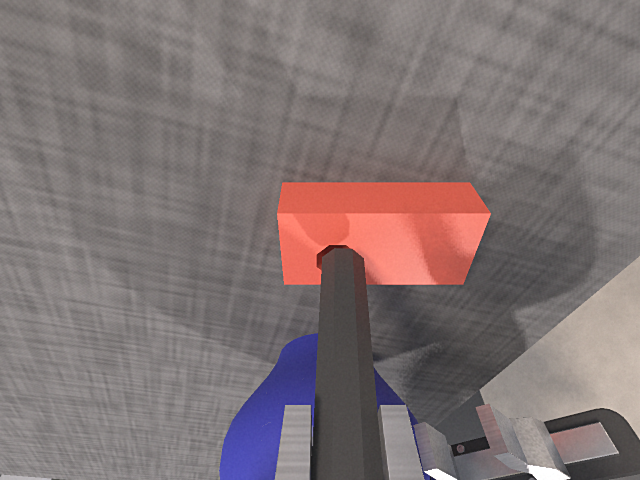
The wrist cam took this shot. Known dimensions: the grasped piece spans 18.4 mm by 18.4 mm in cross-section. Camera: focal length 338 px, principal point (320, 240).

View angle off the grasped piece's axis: 43 degrees
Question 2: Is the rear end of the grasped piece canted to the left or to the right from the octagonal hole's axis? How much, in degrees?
Left, 2 degrees
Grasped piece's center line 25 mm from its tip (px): (343, 308)
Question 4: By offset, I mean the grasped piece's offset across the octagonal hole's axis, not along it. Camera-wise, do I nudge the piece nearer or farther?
farther
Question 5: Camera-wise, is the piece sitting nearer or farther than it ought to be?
nearer
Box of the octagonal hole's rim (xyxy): [316, 245, 357, 275]
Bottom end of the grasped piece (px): (342, 264)
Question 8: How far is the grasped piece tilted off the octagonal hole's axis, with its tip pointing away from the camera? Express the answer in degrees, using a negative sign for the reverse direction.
0
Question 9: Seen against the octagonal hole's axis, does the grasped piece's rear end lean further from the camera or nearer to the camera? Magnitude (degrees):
0 degrees
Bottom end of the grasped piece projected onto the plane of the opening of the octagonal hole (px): (341, 251)
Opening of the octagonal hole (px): (337, 260)
